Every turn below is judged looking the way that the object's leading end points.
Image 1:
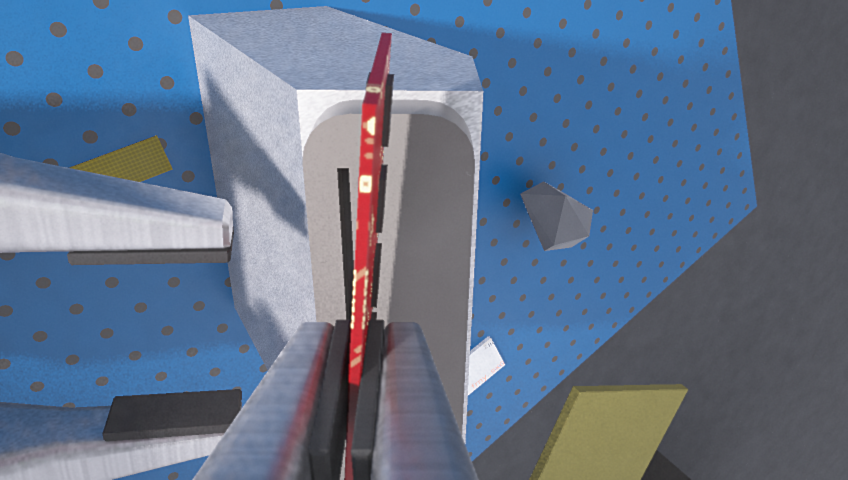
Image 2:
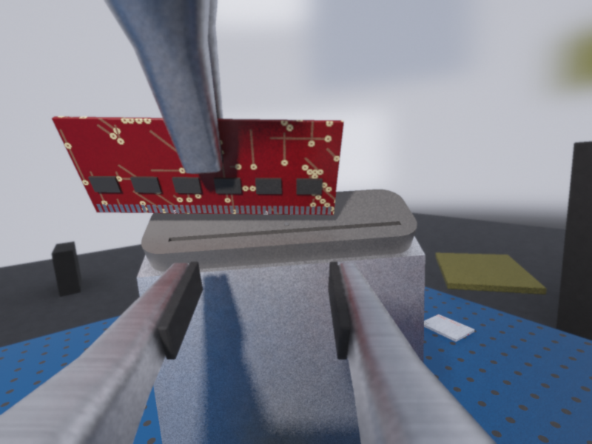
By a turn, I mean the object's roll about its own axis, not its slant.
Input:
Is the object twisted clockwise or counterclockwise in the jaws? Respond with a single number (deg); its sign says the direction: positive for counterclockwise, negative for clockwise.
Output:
-5
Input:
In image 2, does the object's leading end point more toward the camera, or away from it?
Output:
away
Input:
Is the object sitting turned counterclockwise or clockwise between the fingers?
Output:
clockwise
